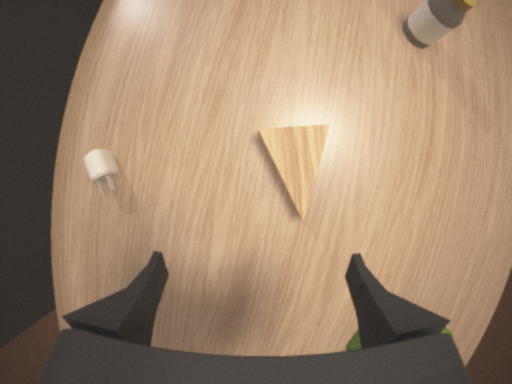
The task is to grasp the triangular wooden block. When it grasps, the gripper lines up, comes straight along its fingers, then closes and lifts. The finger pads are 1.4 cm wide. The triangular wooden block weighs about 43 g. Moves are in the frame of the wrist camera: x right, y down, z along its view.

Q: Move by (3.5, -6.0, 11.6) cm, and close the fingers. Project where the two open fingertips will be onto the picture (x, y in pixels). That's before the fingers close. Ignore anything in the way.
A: (244, 165) and (340, 167)

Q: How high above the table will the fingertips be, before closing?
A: 2.2 cm

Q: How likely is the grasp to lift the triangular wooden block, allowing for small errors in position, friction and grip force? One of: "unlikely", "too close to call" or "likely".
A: unlikely
